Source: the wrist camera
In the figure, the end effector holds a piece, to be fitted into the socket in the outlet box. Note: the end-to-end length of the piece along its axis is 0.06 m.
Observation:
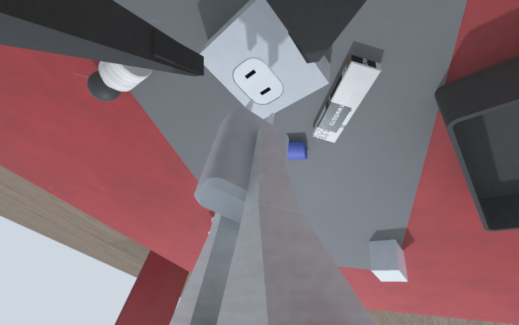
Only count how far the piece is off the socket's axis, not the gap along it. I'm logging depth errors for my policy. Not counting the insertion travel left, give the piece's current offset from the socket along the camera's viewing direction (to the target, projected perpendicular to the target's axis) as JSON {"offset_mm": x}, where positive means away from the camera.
{"offset_mm": 1.4}
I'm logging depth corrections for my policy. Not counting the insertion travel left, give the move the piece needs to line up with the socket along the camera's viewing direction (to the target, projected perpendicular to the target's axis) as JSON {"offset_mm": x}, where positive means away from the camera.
{"offset_mm": -1.4}
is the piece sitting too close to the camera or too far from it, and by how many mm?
too far from the camera, 1.4 mm
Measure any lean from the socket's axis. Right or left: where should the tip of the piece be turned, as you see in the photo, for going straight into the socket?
right
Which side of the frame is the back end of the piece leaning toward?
Right
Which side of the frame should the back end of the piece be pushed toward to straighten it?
Left
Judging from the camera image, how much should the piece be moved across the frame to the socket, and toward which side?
5.6 mm toward the left
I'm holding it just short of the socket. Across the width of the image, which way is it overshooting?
To the right.
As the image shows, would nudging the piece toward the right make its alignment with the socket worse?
Yes
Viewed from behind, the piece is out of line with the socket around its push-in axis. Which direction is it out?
Counterclockwise
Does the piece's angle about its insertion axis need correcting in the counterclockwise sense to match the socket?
No.
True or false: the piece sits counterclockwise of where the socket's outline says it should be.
True.
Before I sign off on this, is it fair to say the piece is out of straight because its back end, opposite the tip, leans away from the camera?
No
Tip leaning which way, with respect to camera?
Away from the camera.
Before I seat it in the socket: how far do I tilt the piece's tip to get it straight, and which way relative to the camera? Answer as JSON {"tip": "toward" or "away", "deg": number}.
{"tip": "toward", "deg": 4}
